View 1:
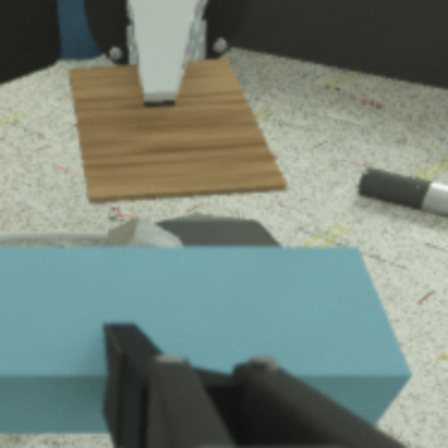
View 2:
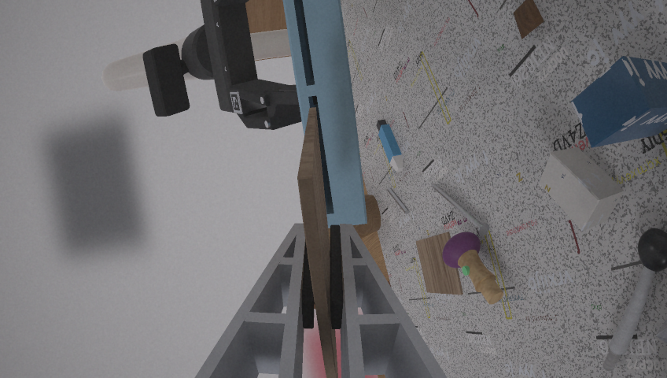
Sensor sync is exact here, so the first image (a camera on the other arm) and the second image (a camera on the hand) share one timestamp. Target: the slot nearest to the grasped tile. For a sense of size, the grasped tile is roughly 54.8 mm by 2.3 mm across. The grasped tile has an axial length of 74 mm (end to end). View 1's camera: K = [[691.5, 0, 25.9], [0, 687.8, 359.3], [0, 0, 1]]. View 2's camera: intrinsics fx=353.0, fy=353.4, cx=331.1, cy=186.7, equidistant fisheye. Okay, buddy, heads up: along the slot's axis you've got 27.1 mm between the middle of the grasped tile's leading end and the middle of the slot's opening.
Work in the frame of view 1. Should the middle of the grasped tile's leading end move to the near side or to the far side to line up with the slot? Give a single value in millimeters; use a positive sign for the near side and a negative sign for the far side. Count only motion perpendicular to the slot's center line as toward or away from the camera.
0.2
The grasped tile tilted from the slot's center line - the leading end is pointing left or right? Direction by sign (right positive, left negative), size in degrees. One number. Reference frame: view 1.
3.0
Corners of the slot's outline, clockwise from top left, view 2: (308, 96), (316, 95), (334, 213), (326, 214)
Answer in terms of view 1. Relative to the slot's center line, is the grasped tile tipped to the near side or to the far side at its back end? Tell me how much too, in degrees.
2.0° to the far side
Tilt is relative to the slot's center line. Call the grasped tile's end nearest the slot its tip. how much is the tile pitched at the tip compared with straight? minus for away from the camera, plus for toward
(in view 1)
+2.0°
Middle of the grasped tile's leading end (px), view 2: (320, 180)
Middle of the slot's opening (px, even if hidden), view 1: (204, 261)
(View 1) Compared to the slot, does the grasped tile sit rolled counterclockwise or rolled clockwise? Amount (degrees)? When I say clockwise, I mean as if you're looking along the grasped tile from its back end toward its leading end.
2.8° clockwise
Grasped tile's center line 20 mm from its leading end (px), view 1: (174, 154)
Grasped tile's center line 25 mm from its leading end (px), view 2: (320, 208)
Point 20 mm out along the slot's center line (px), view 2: (320, 174)
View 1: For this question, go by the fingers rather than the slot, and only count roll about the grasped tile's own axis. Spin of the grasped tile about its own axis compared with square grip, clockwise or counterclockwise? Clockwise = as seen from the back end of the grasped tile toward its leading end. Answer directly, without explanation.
Counterclockwise
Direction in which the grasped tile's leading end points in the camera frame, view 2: [-0.04, -0.36, 0.93]
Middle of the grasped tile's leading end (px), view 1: (187, 194)
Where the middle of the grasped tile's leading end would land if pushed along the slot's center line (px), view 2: (322, 157)
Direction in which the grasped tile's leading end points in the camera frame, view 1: [0.04, 0.76, -0.65]
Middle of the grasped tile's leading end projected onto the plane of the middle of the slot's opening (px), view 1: (202, 262)
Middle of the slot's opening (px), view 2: (321, 158)
